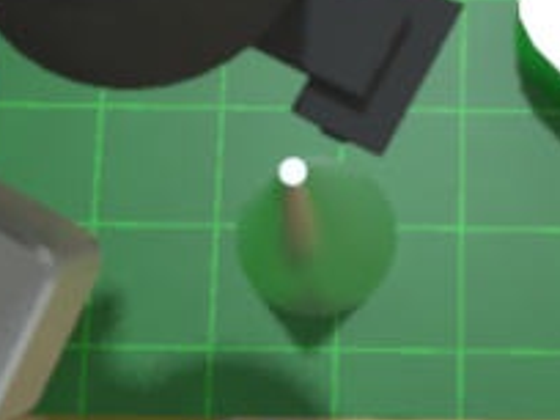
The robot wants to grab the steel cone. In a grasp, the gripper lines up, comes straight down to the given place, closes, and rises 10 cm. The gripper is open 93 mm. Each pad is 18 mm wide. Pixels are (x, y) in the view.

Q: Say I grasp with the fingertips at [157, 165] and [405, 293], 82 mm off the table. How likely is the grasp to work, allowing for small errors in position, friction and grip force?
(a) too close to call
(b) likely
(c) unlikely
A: c
